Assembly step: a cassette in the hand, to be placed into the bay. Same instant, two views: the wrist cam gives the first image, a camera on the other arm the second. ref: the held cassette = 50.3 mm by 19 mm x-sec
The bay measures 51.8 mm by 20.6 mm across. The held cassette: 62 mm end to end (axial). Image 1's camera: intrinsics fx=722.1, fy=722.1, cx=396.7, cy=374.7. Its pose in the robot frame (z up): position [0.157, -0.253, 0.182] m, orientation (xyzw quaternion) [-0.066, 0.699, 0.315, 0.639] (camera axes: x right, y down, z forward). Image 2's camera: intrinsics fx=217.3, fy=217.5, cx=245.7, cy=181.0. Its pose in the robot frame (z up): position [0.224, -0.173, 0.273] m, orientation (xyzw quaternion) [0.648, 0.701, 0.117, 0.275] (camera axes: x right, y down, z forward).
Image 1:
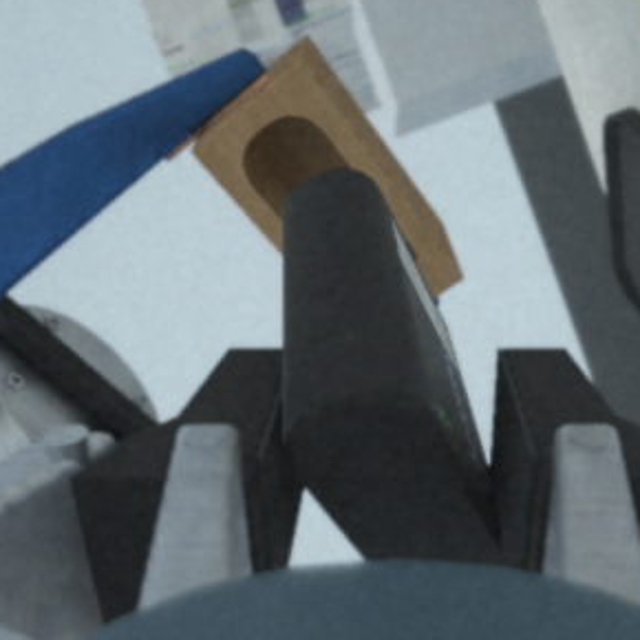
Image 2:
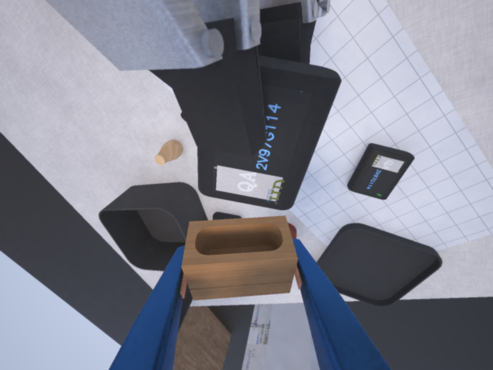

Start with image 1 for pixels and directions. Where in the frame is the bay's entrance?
[335, 219]

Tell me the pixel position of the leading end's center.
[372, 280]

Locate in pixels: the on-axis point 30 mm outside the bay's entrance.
[337, 271]

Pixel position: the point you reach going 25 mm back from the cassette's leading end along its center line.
[386, 358]

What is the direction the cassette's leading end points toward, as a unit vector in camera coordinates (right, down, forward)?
[-0.12, -0.64, 0.76]

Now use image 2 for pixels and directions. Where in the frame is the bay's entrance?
[239, 238]

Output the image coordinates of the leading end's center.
[246, 192]

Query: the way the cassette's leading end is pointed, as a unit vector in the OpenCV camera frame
[-0.13, 0.76, 0.64]

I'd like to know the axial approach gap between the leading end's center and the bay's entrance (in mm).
31.8

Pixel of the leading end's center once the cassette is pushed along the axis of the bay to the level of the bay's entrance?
[247, 231]

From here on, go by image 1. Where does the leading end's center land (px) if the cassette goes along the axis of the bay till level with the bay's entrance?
[365, 224]

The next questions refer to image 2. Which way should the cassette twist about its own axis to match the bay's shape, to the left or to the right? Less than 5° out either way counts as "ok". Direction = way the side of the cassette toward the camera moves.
Right

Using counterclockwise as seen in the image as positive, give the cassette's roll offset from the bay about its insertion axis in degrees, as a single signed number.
-12

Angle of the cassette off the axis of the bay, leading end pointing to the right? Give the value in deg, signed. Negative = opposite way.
-8

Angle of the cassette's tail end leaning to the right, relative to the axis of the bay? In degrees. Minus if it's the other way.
8

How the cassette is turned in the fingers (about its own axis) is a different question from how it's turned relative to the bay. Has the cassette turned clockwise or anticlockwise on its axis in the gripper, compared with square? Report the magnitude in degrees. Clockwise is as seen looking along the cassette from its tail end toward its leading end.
23° anticlockwise

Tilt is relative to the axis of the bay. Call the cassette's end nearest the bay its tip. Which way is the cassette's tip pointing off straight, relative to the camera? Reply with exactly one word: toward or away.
away

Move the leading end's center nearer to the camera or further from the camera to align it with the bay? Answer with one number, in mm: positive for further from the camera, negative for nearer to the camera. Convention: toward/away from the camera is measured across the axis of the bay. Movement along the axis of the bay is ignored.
-5.0

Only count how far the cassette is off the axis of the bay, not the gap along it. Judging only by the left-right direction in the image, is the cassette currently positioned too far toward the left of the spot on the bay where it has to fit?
No

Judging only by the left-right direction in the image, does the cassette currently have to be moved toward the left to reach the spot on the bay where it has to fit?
Yes
